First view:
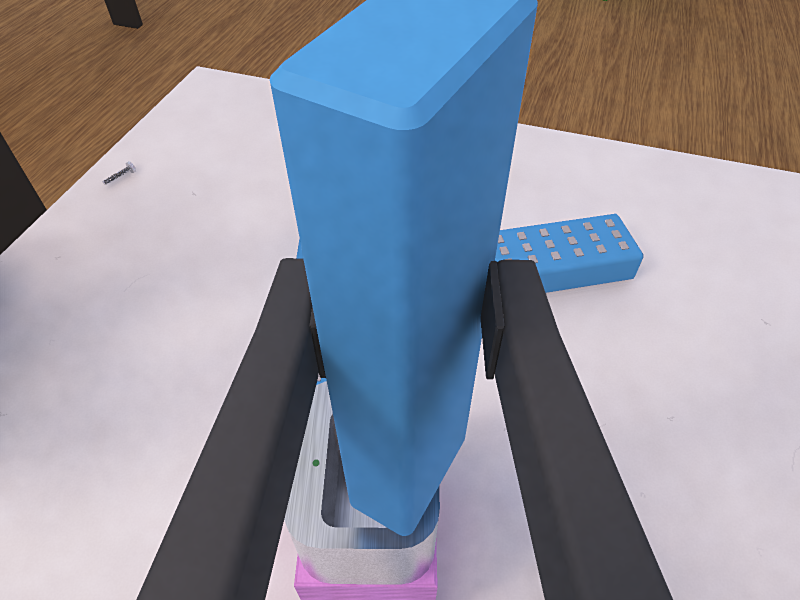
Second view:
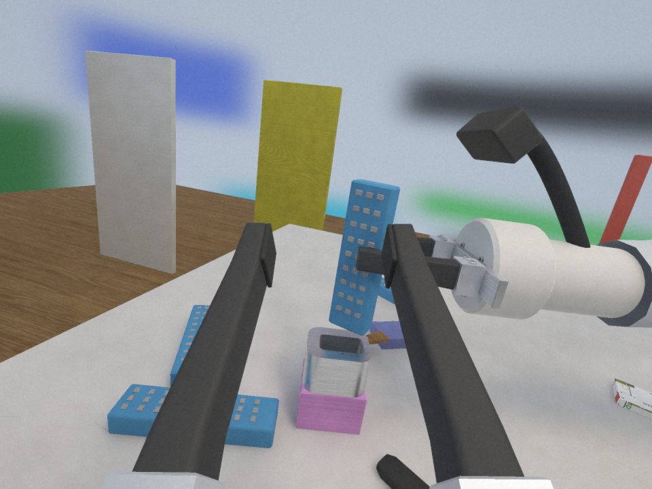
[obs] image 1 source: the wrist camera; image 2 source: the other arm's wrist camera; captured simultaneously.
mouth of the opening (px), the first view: (363, 463)
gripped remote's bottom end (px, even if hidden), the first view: (409, 468)
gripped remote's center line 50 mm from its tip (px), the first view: (410, 366)
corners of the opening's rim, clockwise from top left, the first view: (331, 407), (401, 408), (400, 527), (319, 527)
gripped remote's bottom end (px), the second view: (349, 325)
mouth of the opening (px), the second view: (341, 343)
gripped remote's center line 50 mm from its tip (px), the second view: (359, 271)
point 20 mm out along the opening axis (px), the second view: (345, 322)
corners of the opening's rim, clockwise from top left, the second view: (319, 333), (361, 338), (364, 354), (319, 349)
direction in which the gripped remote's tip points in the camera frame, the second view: [-0.14, 0.94, 0.30]
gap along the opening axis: 10.3 mm
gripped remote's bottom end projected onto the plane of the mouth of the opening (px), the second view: (347, 335)
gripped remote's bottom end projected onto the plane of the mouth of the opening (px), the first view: (408, 484)
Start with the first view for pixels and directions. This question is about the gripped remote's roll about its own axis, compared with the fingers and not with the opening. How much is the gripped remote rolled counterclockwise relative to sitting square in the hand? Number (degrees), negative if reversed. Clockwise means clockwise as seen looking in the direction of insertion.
-29
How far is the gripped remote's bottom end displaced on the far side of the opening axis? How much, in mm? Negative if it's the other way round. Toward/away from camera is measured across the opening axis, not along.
-7.0
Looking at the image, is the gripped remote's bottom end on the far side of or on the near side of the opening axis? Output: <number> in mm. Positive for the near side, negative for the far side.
+7.0
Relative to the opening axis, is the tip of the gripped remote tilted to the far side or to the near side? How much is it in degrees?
far side, 1°
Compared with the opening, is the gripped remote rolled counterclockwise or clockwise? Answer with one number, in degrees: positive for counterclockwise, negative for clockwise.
-29
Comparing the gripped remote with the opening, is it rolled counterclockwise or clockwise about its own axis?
clockwise
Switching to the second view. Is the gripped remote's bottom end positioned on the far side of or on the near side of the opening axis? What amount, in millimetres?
far side, 13.9 mm
